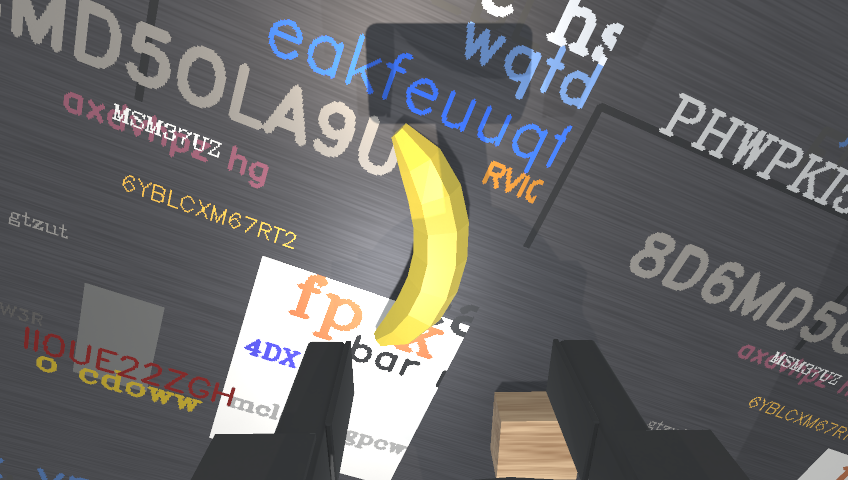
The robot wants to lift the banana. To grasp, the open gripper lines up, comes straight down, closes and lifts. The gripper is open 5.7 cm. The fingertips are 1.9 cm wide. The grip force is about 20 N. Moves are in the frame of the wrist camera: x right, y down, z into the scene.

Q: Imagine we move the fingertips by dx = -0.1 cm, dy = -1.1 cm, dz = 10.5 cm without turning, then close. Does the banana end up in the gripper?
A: Yes.

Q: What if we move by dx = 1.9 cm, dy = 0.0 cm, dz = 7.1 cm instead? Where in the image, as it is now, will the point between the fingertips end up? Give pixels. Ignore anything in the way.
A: [483, 321]

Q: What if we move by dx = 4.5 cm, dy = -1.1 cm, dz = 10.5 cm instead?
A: [524, 289]

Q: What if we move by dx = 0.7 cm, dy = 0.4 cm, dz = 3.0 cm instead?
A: [466, 354]

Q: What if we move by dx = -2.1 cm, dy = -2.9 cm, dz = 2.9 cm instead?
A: [386, 260]

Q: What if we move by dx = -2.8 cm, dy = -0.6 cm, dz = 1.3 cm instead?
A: [359, 335]

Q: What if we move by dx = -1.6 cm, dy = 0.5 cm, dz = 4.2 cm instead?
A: [403, 349]

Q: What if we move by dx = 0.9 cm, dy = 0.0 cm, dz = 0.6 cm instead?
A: [479, 361]
